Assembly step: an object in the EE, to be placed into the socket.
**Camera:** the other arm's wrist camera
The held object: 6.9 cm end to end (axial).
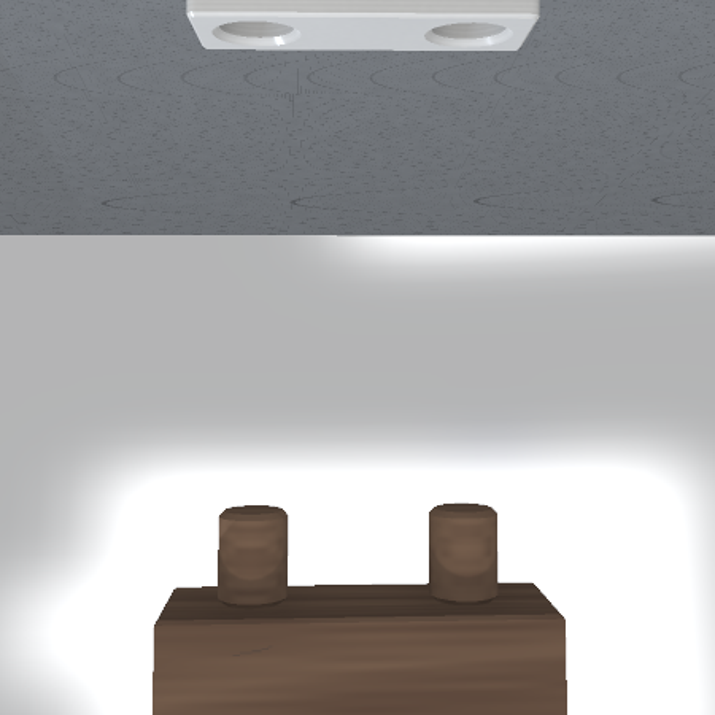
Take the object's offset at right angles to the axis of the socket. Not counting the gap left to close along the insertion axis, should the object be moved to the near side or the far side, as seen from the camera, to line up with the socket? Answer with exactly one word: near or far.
near
